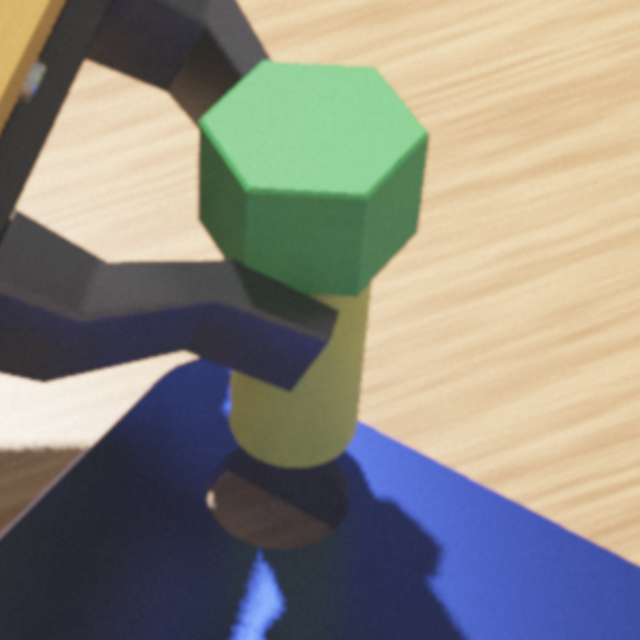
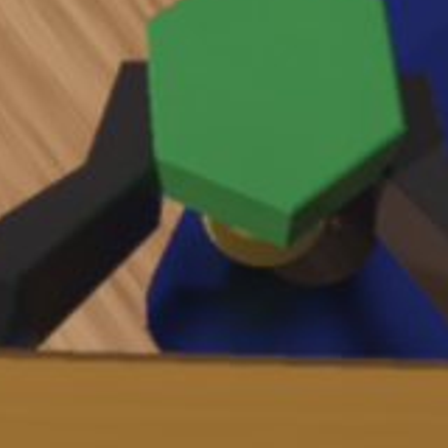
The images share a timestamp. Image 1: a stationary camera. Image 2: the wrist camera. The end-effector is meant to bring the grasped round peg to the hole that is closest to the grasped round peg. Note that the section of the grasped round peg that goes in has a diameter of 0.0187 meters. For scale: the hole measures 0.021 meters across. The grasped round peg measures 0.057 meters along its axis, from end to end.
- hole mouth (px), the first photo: x=278, y=493
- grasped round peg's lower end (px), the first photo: x=293, y=418
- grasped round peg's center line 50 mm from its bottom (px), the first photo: x=310, y=166
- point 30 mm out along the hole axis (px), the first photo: x=287, y=354
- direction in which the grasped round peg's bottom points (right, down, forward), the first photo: [0.08, 0.65, 0.75]
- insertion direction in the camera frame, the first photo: [0.08, 0.66, 0.75]
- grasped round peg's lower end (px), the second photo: x=265, y=202
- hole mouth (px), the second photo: x=315, y=216
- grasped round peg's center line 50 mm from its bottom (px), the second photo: x=272, y=94
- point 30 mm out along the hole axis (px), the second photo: x=326, y=165
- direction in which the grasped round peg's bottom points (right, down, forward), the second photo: [-0.10, 0.40, 0.91]
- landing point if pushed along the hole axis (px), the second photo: x=264, y=214
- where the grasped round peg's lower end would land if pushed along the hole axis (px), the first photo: x=291, y=454
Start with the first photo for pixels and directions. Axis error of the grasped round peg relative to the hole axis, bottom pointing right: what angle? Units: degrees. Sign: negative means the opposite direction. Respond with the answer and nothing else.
0
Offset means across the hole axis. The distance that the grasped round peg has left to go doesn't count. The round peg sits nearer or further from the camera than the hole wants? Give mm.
Further, 8 mm.
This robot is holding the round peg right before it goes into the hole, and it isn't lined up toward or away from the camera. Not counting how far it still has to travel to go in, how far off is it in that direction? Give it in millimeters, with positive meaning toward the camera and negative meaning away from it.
-8 mm
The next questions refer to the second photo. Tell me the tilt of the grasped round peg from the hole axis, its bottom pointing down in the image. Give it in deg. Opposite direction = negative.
0
